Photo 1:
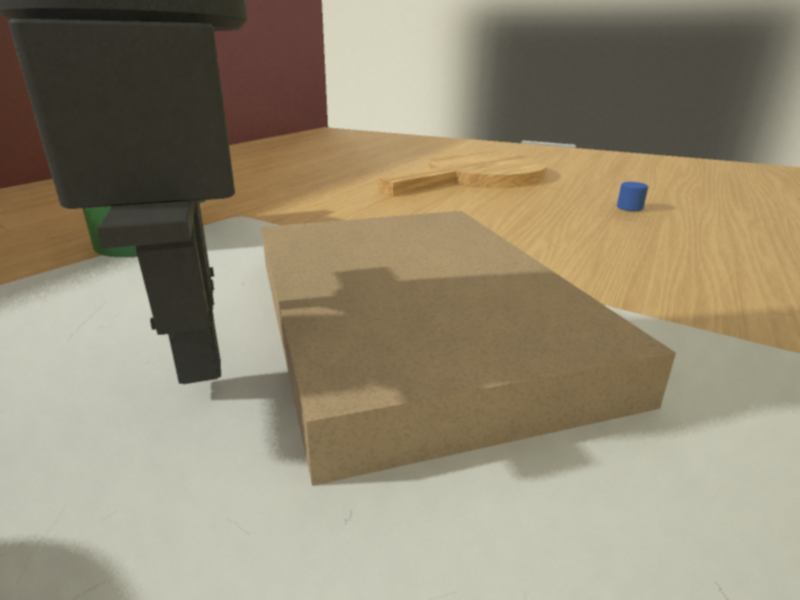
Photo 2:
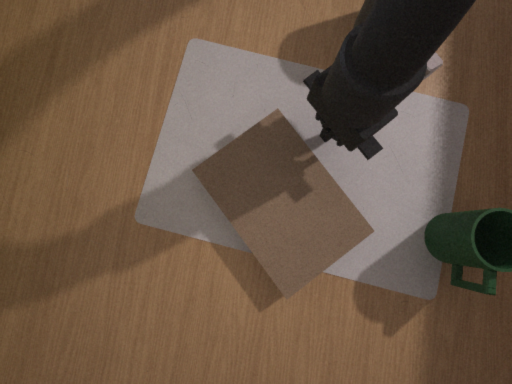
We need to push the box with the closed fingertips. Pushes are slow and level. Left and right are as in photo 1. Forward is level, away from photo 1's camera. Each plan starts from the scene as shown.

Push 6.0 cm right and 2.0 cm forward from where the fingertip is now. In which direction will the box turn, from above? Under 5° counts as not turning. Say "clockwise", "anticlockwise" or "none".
anticlockwise

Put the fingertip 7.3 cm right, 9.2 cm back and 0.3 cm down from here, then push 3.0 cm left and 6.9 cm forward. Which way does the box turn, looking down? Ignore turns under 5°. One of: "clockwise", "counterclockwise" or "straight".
clockwise

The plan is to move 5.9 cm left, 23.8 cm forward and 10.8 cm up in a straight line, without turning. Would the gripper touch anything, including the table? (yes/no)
no

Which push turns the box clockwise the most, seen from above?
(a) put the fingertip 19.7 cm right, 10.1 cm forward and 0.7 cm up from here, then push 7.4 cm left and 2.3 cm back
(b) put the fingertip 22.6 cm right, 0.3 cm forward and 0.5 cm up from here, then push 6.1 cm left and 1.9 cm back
(b)

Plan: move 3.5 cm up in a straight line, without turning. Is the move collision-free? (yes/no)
yes

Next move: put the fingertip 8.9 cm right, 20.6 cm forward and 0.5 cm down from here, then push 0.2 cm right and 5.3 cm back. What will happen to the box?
It slides along with almost no turn.
